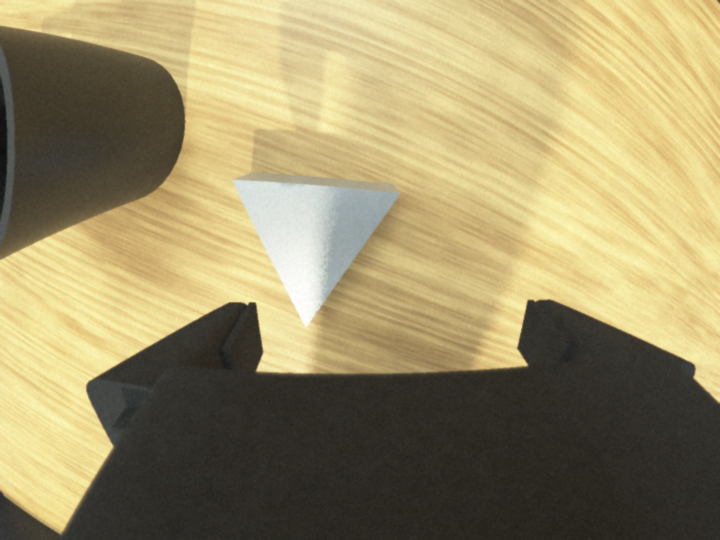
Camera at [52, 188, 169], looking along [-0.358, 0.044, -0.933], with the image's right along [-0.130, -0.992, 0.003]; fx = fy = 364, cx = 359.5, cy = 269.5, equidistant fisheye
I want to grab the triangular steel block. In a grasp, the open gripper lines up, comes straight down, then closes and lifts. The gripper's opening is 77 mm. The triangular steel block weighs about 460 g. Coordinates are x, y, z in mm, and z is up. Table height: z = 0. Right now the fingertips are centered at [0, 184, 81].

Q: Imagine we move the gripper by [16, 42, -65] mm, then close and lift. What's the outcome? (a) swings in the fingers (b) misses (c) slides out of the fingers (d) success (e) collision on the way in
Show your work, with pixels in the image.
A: Open fingertips: [203, 234] and [370, 231]
Their height above the table: 16 mm
Way in: a finger hits the triangular steel block at [376, 219].
Answer: e
